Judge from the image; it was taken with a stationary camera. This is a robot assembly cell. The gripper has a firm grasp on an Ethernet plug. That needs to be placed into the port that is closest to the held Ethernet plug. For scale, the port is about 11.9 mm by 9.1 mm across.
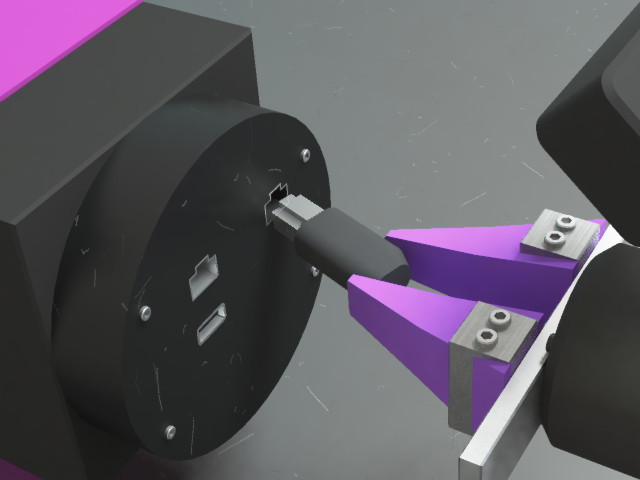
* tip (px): [287, 211]
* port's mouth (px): [276, 204]
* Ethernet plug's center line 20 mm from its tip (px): [327, 238]
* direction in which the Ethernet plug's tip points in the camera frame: [-0.63, -0.43, 0.65]
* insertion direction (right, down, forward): [-0.85, -0.28, 0.44]
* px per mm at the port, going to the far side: 1.5
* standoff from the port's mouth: 2.8 mm
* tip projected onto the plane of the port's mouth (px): [279, 208]
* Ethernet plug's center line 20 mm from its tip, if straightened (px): [342, 229]
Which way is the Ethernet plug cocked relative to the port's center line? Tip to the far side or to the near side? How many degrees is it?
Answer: 16° to the far side
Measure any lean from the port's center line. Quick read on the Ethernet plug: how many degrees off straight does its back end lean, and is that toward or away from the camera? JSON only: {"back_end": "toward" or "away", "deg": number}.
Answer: {"back_end": "toward", "deg": 16}
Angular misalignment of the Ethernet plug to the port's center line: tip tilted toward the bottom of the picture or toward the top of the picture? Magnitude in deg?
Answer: 12° up
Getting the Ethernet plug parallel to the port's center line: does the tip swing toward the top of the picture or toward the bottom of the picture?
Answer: down
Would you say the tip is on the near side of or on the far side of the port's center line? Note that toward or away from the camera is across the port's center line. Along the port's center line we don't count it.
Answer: far side
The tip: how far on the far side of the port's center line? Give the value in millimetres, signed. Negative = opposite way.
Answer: 2.7
